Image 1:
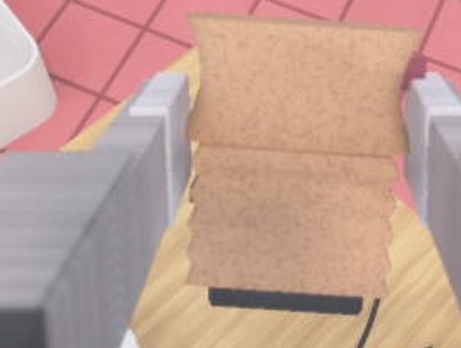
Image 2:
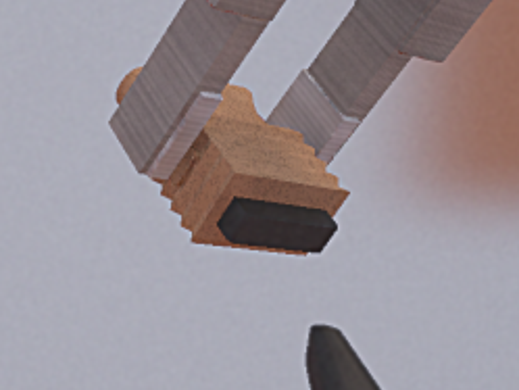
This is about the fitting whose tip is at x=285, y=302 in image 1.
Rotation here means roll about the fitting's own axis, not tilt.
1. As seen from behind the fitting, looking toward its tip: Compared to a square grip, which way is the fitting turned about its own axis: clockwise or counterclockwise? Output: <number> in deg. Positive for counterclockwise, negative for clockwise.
-0.2
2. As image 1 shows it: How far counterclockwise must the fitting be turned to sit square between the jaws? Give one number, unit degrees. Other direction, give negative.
0.2
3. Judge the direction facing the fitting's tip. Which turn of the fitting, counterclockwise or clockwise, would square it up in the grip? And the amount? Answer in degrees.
0.2° clockwise
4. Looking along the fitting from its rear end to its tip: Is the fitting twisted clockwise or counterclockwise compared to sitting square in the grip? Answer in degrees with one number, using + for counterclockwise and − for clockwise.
-0.2
